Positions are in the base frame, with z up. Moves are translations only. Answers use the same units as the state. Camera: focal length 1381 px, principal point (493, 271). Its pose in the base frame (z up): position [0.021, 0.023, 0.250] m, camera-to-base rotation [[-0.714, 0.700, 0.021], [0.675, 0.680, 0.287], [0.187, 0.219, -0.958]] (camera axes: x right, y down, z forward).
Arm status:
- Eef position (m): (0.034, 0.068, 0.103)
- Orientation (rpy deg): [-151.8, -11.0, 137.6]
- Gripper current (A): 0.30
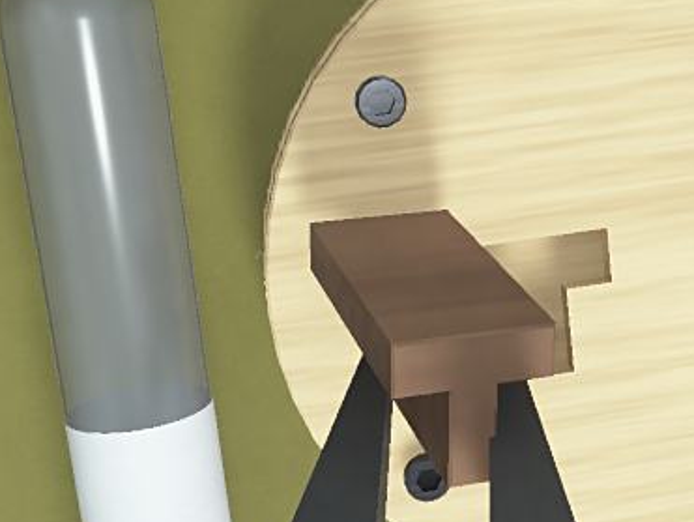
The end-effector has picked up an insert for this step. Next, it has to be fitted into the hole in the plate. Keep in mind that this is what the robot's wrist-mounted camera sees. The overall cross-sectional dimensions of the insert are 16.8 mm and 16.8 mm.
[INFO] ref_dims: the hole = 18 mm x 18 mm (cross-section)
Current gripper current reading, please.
0.30 A
